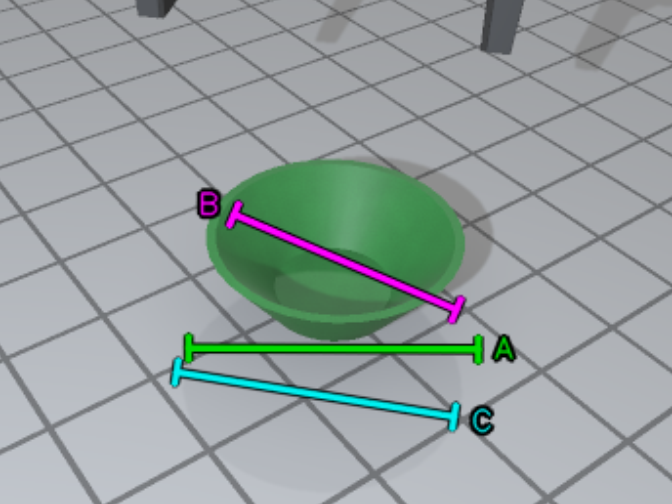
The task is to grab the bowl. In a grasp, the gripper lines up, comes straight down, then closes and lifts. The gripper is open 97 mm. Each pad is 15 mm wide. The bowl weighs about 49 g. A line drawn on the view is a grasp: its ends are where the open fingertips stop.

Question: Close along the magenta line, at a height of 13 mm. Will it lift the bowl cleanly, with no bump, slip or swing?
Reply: Yes
